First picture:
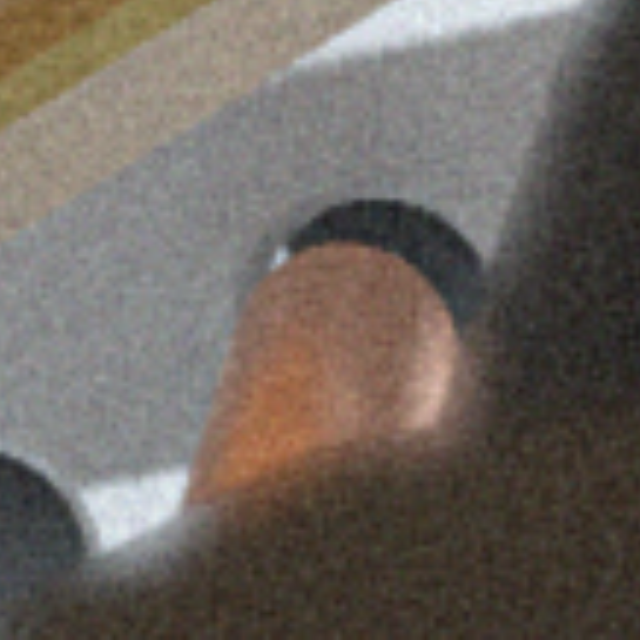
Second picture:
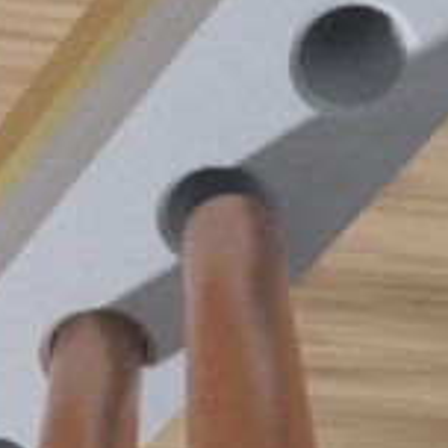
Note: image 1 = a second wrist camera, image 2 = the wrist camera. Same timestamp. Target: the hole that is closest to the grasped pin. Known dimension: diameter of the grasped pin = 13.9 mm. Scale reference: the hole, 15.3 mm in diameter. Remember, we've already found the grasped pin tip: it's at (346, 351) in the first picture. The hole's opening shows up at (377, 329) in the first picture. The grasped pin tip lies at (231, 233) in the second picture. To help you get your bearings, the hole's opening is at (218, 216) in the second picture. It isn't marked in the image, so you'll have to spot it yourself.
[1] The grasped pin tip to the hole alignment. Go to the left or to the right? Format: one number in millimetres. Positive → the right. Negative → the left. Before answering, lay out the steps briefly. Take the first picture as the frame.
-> Tip at (346, 351), hole at (377, 329)
Gap along the axis ≈ 4.9 mm
Pushed straight in, it lands at (352, 319)
Its miss has a component of 26.5 px to the left
Scale that way ≈ 15.83 px/mm
Offset = 26.5 / 15.83 = 1.7 mm
Answer: +1.7
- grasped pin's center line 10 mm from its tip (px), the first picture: (331, 423)
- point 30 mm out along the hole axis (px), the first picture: (336, 565)
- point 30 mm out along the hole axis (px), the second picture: (227, 337)
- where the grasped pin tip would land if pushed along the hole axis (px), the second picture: (229, 216)
